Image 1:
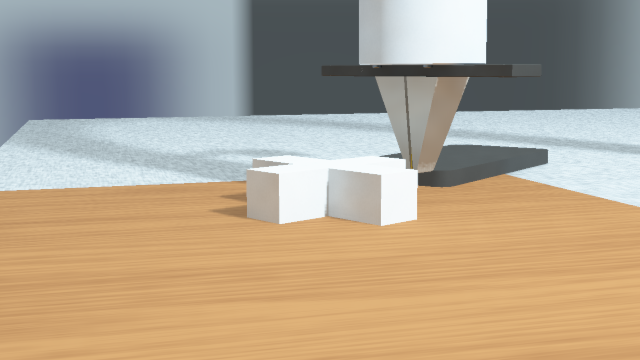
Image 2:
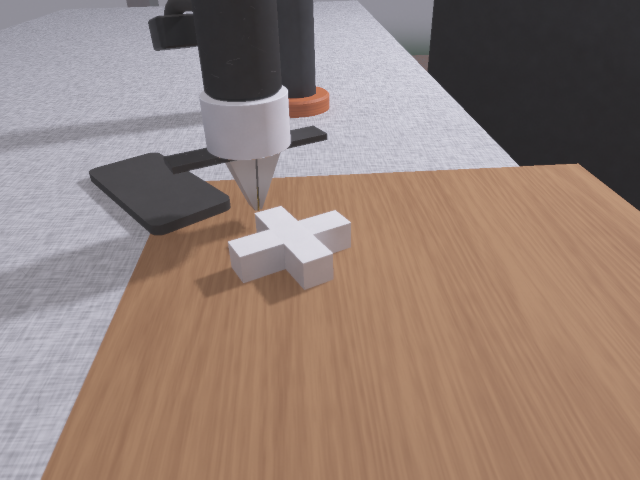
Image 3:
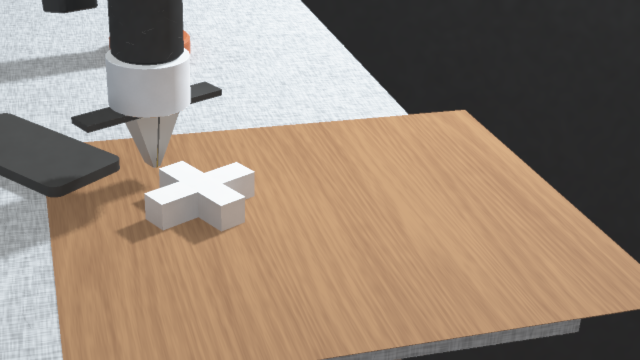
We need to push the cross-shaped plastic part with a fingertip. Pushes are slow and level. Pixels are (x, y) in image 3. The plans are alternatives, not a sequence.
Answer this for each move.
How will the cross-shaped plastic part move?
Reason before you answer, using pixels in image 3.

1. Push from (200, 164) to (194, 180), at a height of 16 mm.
Center of mass: (201, 194)
Looking along the push, its line passes 7 mm right of the center of mass.
Pushing on the right turns it counterclockwise.
Answer: It slides, and turns counterclockwise by about 10° (seen from above).

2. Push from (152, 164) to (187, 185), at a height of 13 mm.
Center of mass: (201, 194)
Looking along the push, its line passes 1 mm right of the center of mass.
That leaves almost no lever to turn it.
Answer: It slides along with almost no turn.

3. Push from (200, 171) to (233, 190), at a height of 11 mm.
Center of mass: (201, 194)
Looking along the push, its line passes 24 mm left of the center of mass.
Pushing on the left turns it clockwise.
Answer: It slides, and turns clockwise by about 30° (seen from above).

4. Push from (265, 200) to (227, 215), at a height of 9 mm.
Center of mass: (201, 194)
Looking along the push, its line passes 36 mm left of the center of mass.
Pushing on the left turns it clockwise.
Answer: It slides, and turns clockwise by about 25° (seen from above).

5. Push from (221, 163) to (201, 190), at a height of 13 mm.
Center of mass: (201, 194)
Looking along the push, its line passes 1 mm right of the center of mass.
That leaves almost no lever to turn it.
Answer: It slides along with almost no turn.

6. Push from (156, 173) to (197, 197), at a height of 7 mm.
Center of mass: (201, 194)
The line of the push goes through the center of mass.
That leaves almost no lever to turn it.
Answer: It slides along with almost no turn.

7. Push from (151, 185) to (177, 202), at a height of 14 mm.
Center of mass: (201, 194)
Looking along the push, its line passes 25 mm right of the center of mass.
Pushing on the right turns it counterclockwise.
Answer: It slides, and turns counterclockwise by about 25° (seen from above).

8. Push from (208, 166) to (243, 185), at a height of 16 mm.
Center of mass: (201, 194)
Looking along the push, its line passes 30 mm left of the center of mass.
Pushing on the left turns it clockwise.
Answer: It slides, and turns clockwise by about 40° (seen from above).
